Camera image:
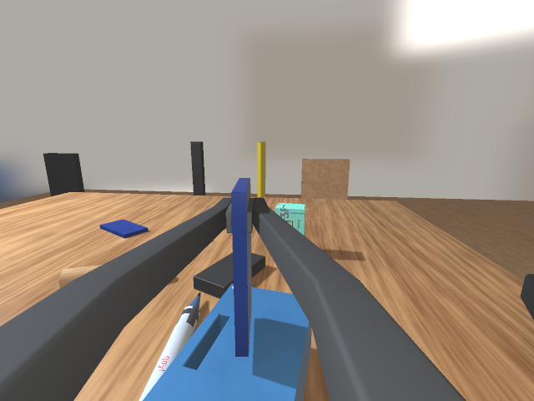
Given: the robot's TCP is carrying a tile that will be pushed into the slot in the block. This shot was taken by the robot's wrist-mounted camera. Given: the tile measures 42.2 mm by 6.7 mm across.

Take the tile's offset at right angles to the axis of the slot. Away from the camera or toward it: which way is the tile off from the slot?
toward
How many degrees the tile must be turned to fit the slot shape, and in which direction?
17° clockwise
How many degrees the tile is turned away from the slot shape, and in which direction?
17° counterclockwise
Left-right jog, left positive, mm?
21 mm
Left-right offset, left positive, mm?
-21 mm
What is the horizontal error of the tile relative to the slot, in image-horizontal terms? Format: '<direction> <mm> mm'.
right 21 mm
